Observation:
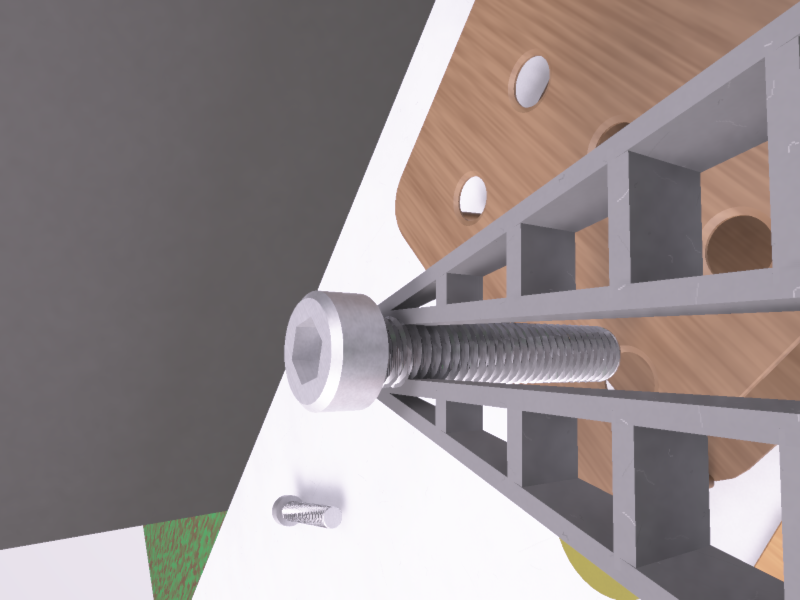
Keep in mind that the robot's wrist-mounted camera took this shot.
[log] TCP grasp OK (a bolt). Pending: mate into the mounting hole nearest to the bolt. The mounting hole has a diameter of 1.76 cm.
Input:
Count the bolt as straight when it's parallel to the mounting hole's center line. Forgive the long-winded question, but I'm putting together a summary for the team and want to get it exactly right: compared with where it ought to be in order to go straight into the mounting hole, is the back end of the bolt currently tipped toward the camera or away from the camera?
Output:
Toward
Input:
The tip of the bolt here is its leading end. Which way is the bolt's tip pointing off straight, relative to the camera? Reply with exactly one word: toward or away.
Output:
away
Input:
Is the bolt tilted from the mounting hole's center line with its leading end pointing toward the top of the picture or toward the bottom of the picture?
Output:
Down
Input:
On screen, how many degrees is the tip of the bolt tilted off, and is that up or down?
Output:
2°, down
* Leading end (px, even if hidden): [598, 353]
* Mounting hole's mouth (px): [626, 381]
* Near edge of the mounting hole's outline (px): [652, 380]
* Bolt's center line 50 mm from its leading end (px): [464, 352]
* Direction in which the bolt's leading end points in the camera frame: [0.83, 0.05, 0.56]
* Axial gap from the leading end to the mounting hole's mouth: 12.0 mm
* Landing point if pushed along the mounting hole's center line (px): [626, 352]
